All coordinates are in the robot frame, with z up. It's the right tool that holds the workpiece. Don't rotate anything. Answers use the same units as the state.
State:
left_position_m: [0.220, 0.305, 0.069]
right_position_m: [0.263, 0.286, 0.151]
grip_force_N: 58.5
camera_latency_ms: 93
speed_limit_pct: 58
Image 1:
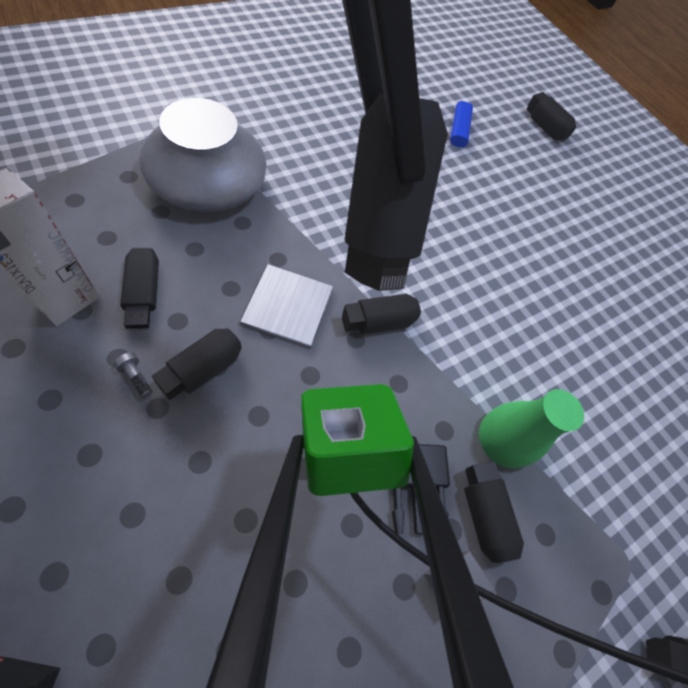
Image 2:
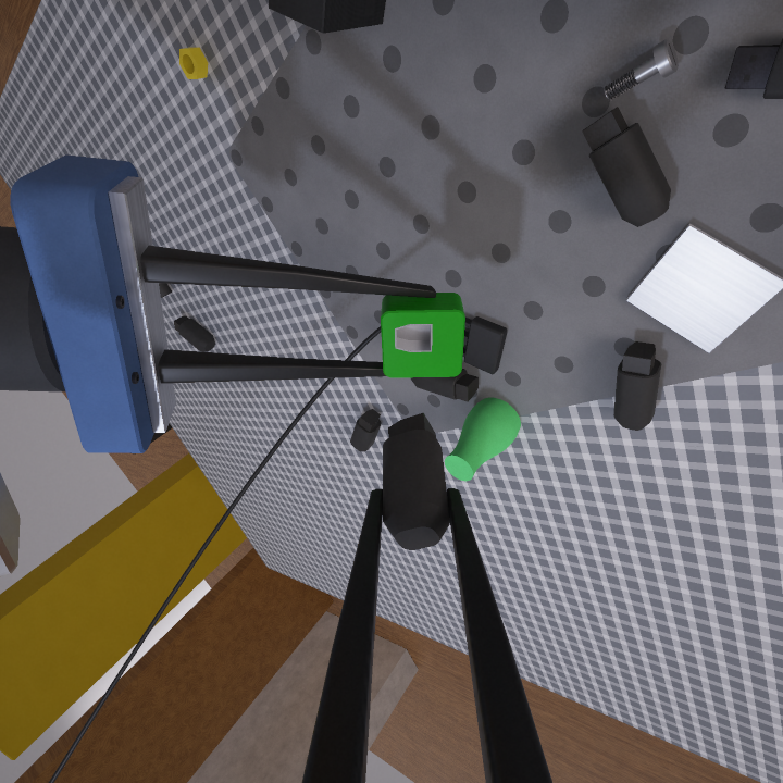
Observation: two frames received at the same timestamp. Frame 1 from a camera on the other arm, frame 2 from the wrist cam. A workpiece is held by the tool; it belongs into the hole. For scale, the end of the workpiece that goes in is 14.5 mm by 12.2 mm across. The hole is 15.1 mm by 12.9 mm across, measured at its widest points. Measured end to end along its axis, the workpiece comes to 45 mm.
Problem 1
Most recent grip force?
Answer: 58.5 N
